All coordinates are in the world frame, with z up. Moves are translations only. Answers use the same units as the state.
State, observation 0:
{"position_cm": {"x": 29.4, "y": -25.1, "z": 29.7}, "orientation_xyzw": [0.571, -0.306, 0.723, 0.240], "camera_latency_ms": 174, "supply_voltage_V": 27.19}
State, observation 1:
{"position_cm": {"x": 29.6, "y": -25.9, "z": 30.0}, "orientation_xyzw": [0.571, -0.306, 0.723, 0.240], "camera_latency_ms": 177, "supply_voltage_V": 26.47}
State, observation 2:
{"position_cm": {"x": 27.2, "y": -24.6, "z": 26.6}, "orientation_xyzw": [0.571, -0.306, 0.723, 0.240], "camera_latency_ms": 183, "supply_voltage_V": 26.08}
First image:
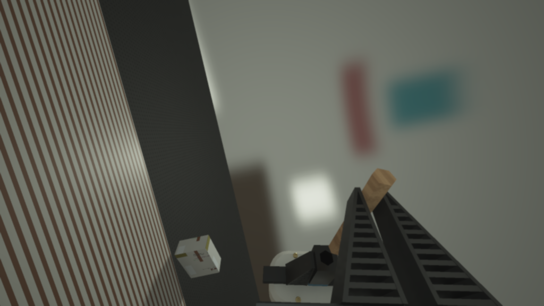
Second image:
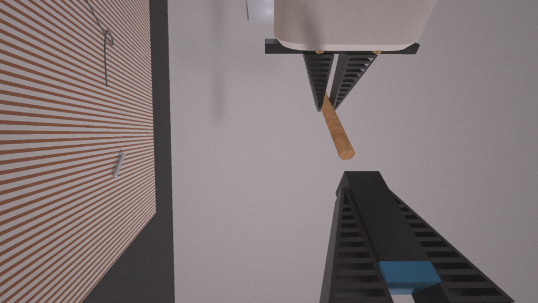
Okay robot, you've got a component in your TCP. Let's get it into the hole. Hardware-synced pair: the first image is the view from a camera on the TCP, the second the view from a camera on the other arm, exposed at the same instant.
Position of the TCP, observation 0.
{"x": 29.4, "y": -25.1, "z": 29.7}
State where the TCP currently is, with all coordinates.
{"x": 27.2, "y": -24.6, "z": 26.6}
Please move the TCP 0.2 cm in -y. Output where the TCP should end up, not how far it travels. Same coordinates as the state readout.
{"x": 27.2, "y": -24.8, "z": 26.6}
